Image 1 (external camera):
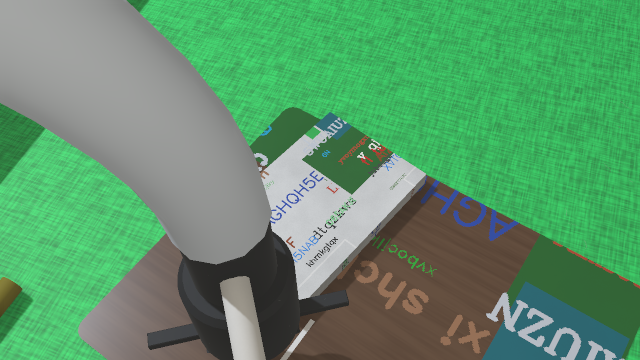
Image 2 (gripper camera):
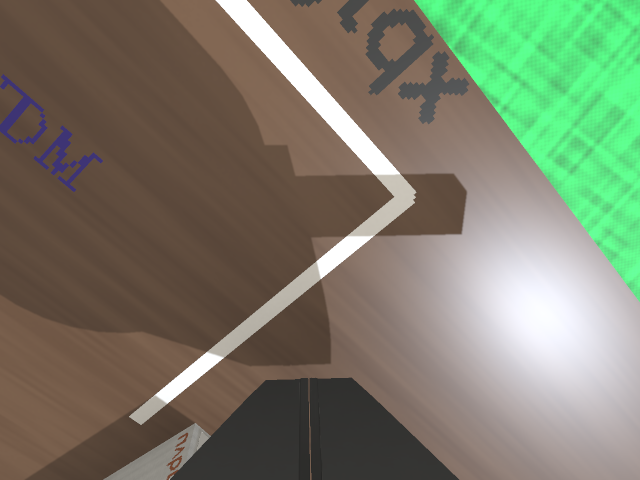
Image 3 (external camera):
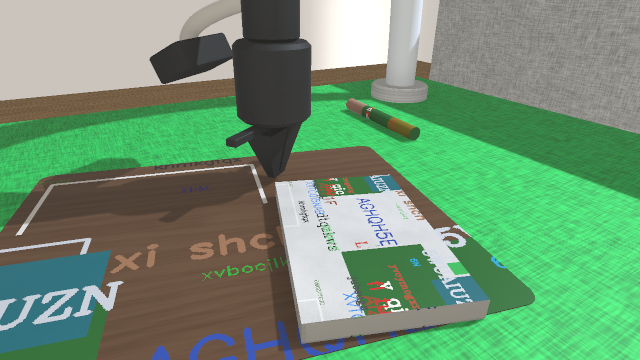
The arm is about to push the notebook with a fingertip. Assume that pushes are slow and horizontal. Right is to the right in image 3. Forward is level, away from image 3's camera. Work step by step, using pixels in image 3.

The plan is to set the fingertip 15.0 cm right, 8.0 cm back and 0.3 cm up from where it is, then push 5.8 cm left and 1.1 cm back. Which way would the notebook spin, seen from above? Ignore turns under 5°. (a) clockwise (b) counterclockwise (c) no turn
Center of mass: (357, 235)
Path: (476, 222) to (396, 229)
The line of the push goes through the center of mass.
That leaves almost no lever to turn it.
Answer: c
